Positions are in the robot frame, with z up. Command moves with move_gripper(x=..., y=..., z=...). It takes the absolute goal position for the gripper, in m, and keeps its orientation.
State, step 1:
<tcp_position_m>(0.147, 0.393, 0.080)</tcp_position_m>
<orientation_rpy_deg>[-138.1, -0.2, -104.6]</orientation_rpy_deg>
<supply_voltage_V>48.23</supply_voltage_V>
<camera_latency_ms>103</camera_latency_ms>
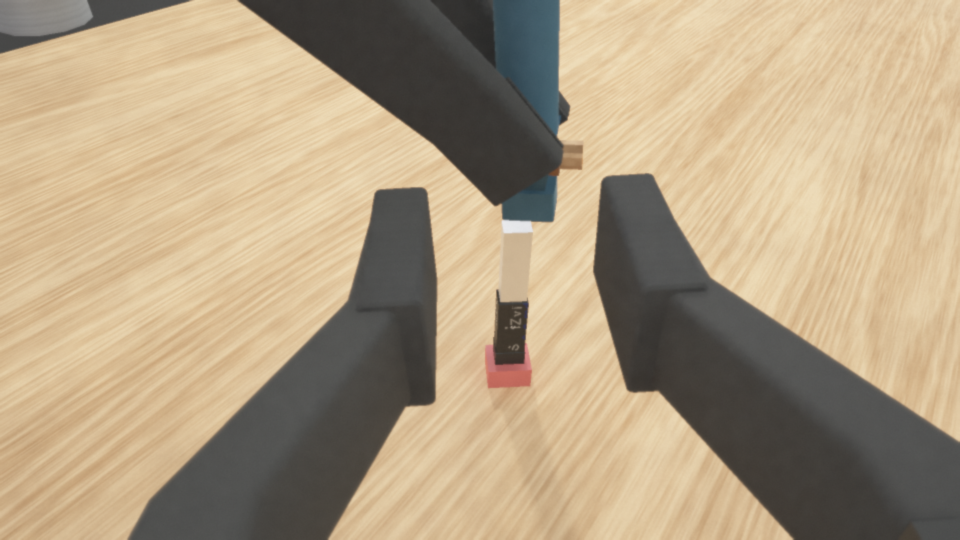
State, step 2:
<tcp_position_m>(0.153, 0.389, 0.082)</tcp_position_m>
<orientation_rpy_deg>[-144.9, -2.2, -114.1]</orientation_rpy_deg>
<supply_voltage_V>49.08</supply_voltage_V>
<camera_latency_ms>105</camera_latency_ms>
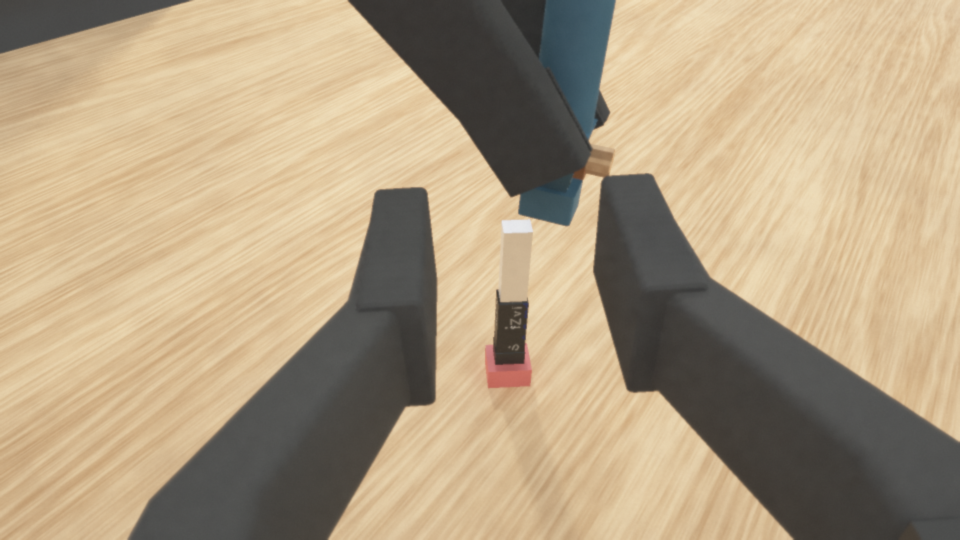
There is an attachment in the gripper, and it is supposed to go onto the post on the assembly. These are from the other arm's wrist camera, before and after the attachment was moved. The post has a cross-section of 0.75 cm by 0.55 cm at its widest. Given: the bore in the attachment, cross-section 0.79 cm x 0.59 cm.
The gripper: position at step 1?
(0.147, 0.393, 0.080)
